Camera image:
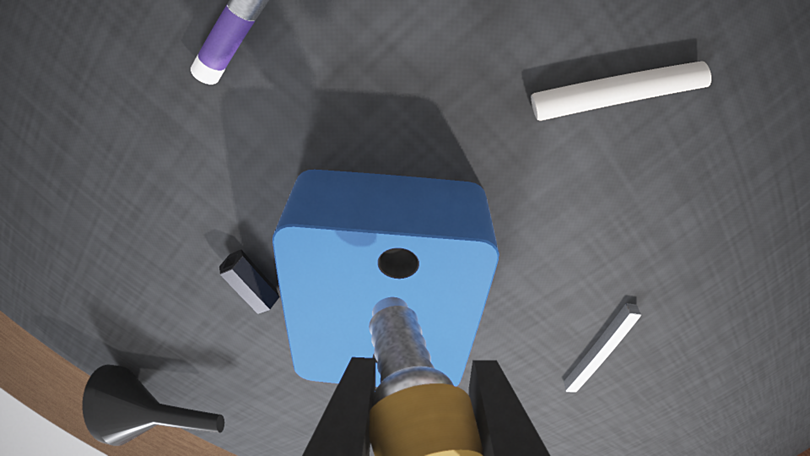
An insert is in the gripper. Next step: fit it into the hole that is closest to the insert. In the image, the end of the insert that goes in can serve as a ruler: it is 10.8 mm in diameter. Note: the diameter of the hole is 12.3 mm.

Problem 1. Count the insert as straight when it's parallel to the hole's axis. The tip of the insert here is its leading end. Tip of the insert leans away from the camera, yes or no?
Yes

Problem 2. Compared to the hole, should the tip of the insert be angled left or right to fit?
Right.

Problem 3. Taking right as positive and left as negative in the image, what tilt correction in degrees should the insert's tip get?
13°

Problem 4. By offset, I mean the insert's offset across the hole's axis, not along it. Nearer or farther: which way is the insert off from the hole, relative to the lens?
Farther

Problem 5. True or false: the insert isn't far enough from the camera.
False

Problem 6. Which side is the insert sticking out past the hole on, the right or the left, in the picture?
left

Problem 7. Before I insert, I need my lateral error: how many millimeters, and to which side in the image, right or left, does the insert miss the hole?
1.7 mm, left
